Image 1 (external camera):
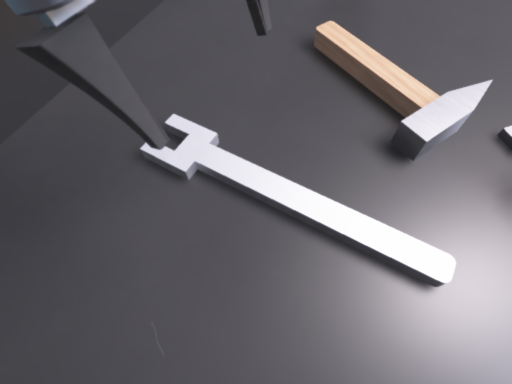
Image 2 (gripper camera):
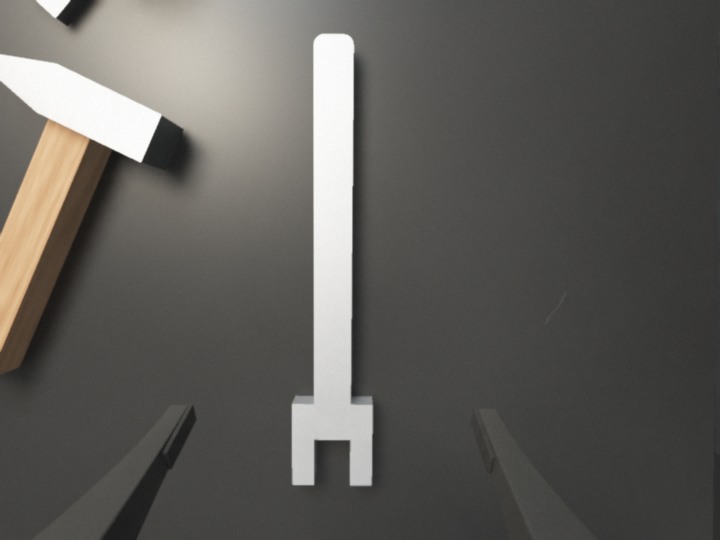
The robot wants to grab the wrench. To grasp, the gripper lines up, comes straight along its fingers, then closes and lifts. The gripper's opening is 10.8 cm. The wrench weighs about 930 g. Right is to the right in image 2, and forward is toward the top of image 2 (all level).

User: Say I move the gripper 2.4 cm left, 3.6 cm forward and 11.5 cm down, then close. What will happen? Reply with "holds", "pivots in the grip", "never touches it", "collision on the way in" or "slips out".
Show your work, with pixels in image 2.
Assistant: Open fingertips: [229, 285] and [390, 287]
Their height above the table: 0.7 cm
Way in: clear.
The fingers overlap it by 0.9 cm from their tips.
Width at the pads: 2.4 cm
Once gripped, the pads press on it head-on.
Weight: about 930 g
Center of mass: [333, 288]
The pads can hold that.
Answer: holds
